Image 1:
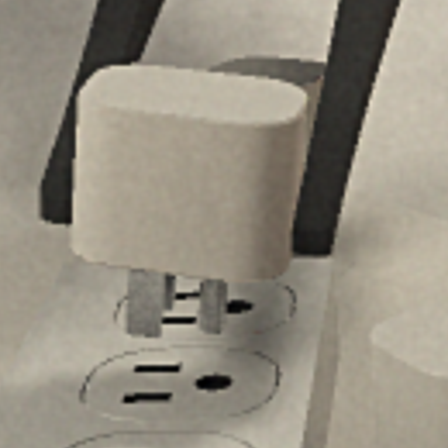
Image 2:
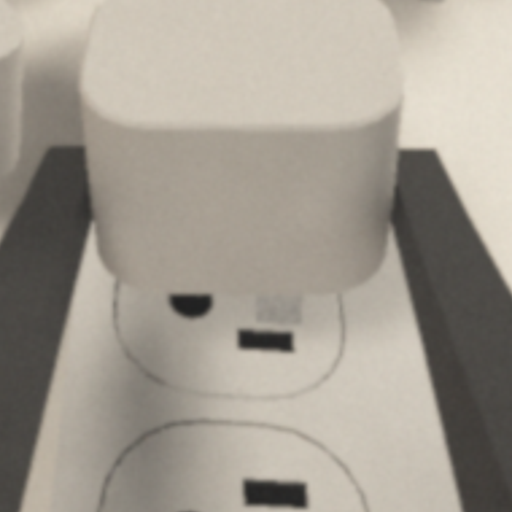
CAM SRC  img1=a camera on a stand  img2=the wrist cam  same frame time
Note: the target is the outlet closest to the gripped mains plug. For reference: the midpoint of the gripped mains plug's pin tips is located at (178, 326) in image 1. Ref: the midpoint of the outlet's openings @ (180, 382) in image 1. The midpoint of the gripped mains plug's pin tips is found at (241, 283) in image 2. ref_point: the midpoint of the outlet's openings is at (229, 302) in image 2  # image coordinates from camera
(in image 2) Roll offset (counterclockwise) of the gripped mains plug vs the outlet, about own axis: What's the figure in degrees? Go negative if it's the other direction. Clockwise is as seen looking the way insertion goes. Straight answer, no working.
-2.2

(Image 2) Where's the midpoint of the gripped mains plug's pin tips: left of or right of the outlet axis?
right

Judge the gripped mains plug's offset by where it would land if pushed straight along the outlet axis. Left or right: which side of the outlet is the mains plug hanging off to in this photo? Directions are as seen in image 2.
right

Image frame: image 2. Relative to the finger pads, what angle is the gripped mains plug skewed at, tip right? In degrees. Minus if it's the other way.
0.0
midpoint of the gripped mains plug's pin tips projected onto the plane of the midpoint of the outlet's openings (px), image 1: (182, 373)
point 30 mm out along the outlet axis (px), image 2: (259, 157)

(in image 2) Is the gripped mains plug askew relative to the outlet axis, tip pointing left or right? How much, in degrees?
right, 7.9°

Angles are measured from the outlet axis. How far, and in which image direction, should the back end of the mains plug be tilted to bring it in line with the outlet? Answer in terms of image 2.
7.9° to the right
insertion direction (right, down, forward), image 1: [0.09, 0.97, 0.24]

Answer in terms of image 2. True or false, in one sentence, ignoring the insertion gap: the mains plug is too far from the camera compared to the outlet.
False, it is not too far from the camera.

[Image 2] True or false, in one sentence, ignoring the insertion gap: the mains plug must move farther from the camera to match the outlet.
True, it must move farther from the camera.
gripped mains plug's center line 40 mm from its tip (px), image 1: (192, 111)
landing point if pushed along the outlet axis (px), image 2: (232, 324)
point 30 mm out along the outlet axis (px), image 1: (167, 222)
